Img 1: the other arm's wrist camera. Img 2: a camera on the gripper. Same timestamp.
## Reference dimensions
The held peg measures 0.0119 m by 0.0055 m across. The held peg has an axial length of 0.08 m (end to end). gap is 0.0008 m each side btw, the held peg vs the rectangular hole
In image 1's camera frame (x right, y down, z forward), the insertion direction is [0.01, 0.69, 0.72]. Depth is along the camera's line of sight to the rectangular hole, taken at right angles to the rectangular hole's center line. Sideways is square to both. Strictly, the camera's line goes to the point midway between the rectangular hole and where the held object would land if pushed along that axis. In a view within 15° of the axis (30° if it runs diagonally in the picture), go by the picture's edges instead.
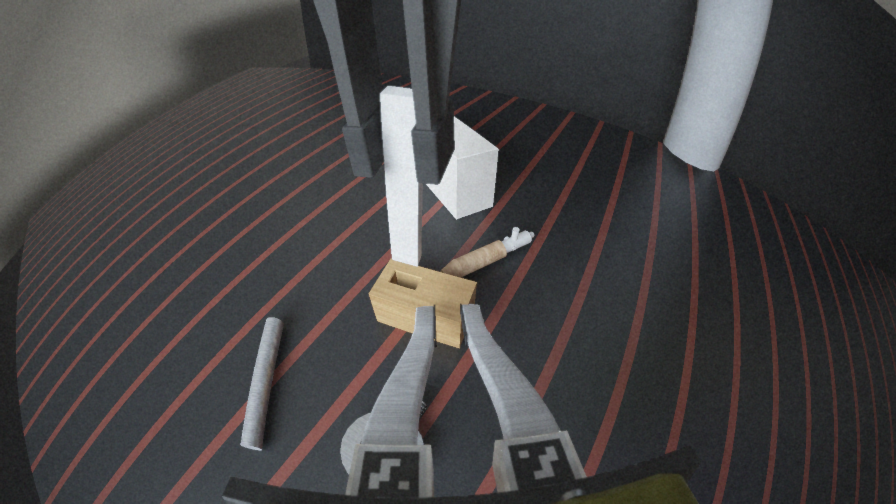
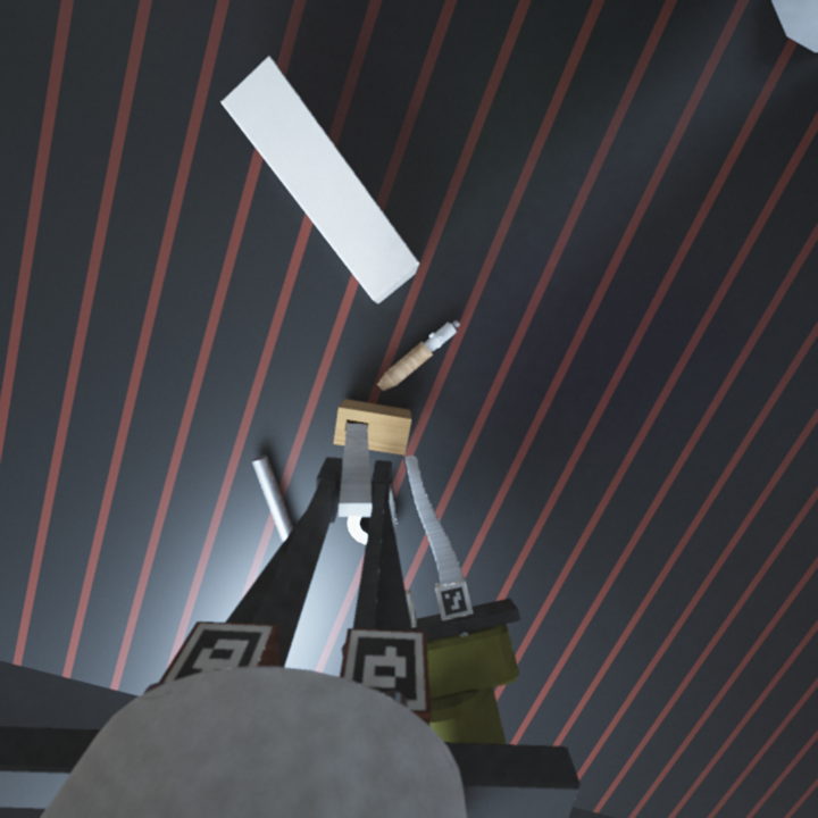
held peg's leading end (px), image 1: (406, 258)
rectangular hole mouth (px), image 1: (405, 279)
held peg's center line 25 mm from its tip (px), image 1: (405, 220)
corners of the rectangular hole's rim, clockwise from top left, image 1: (395, 270), (421, 278), (415, 289), (389, 281)
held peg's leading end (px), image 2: (356, 428)
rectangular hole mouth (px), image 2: (356, 426)
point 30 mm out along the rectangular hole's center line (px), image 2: (350, 442)
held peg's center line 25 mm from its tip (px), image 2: (356, 446)
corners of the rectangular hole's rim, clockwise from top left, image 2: (346, 419), (368, 422), (367, 433), (345, 430)
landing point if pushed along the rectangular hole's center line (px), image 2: (359, 422)
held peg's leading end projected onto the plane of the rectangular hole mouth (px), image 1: (409, 275)

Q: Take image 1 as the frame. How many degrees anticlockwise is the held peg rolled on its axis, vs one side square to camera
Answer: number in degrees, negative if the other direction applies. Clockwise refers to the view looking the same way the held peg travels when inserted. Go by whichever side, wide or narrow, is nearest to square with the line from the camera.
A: -21

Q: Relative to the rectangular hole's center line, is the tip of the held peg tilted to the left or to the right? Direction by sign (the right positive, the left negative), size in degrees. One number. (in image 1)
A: -3

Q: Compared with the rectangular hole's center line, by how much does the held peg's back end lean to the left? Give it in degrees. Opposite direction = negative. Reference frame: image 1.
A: -3

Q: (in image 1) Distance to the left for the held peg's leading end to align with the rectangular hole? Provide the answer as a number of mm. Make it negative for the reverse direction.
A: 2.2

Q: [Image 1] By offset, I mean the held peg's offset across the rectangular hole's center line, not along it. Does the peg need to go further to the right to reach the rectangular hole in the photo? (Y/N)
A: N

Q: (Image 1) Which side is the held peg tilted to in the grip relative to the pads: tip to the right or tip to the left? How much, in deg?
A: 7° left

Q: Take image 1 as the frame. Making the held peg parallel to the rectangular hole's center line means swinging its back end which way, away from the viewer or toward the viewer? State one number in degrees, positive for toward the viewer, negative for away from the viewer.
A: -7

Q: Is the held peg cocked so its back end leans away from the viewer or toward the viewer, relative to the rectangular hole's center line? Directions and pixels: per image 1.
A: toward

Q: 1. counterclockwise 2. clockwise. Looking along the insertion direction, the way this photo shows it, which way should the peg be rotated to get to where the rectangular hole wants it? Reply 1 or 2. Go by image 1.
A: 2

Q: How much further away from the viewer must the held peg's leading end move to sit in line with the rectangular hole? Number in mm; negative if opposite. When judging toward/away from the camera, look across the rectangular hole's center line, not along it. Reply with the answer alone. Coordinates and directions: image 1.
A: -2.1

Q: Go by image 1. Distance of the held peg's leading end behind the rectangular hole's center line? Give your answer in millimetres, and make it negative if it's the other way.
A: 2.1

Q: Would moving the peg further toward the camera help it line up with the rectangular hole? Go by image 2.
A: No

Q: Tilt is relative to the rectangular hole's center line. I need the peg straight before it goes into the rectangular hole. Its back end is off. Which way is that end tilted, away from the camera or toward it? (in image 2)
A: Away from the camera.
